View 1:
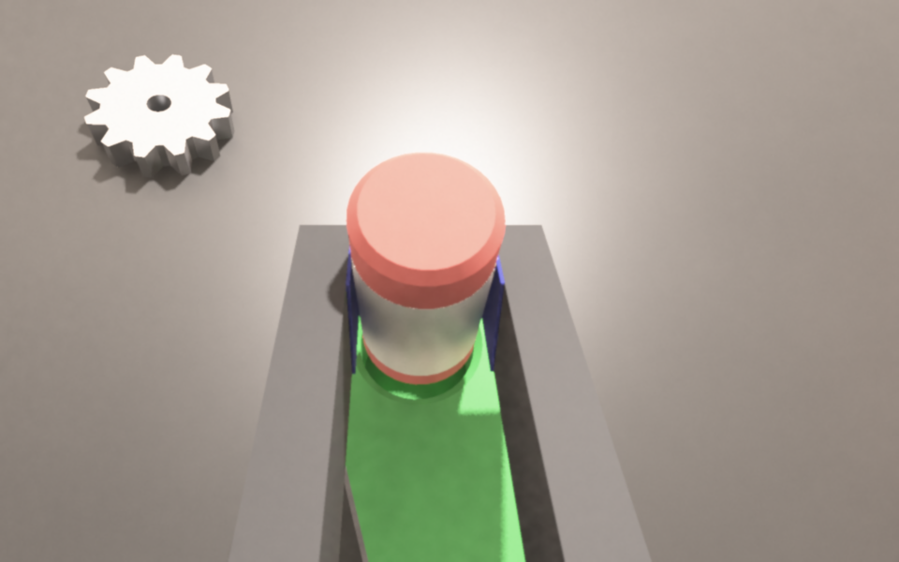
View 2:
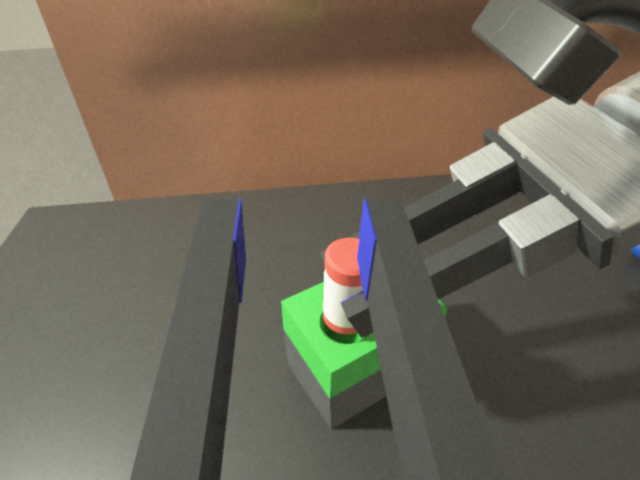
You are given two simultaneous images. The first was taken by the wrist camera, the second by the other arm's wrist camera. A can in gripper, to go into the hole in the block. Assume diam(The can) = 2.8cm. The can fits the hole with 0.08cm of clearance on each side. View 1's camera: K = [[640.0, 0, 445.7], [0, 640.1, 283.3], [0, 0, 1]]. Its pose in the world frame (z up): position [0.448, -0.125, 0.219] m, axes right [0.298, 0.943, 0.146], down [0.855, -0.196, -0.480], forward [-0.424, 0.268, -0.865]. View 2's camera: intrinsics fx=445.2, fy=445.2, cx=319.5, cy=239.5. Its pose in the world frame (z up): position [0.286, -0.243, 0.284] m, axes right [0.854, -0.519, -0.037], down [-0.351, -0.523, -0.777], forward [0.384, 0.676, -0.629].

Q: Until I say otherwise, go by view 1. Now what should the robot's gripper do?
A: It's lined up and straight, so guide it straight in.
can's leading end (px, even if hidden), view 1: (419, 333)
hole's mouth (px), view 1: (417, 341)
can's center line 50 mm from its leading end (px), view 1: (425, 225)
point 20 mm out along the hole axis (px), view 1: (419, 307)
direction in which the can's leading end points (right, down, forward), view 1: [-0.06, 0.46, 0.89]
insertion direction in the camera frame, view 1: [-0.06, 0.46, 0.89]
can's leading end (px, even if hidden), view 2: (346, 316)
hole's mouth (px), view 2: (346, 322)
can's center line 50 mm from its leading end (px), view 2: (351, 260)
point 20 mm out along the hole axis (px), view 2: (347, 301)
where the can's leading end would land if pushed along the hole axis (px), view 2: (345, 321)
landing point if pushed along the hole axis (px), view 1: (418, 340)
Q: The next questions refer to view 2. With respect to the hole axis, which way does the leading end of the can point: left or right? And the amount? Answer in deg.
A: 0°
